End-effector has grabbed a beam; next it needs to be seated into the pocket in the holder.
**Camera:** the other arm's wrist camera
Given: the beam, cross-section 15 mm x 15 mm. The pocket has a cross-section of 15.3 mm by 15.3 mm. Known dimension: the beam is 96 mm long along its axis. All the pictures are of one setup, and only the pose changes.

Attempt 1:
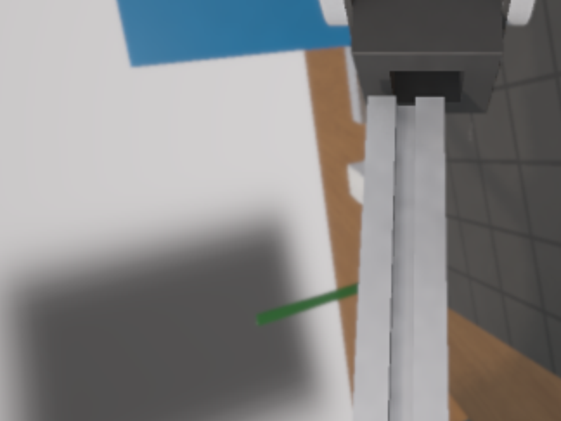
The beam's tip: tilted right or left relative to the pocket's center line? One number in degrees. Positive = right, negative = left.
0

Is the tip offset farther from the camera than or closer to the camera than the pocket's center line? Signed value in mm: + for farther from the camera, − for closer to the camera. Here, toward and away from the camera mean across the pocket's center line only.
0.2

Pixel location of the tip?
(407, 111)

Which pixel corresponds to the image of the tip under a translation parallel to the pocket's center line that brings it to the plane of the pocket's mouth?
(407, 88)

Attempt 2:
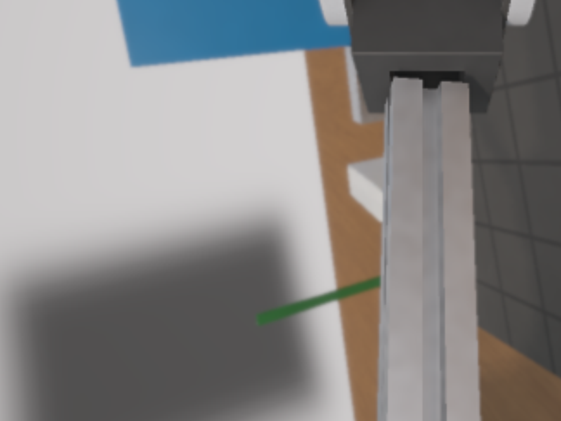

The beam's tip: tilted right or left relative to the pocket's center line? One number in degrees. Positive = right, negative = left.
0

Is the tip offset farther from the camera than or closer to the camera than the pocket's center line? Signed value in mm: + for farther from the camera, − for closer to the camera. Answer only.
-1.6

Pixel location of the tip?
(424, 95)

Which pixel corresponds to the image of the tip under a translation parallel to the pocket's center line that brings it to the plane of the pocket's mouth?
(424, 84)

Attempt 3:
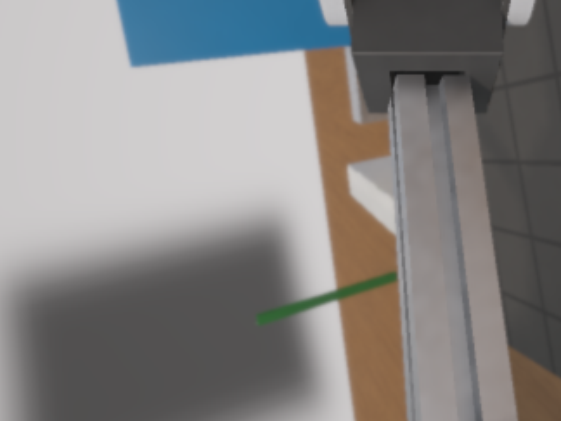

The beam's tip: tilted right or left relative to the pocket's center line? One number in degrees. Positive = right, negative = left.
-5

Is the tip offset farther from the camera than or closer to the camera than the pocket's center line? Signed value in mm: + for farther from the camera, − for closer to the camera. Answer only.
0.0

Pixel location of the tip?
(426, 92)

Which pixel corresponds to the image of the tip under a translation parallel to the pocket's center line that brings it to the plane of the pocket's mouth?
(426, 87)

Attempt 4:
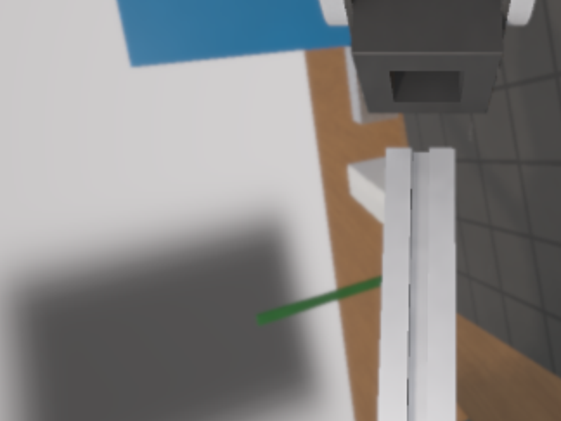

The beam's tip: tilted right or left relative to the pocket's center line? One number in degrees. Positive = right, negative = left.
1

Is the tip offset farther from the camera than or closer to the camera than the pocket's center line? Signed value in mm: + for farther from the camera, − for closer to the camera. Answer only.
13.6

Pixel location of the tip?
(421, 154)

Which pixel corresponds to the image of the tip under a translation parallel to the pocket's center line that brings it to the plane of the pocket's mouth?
(422, 112)
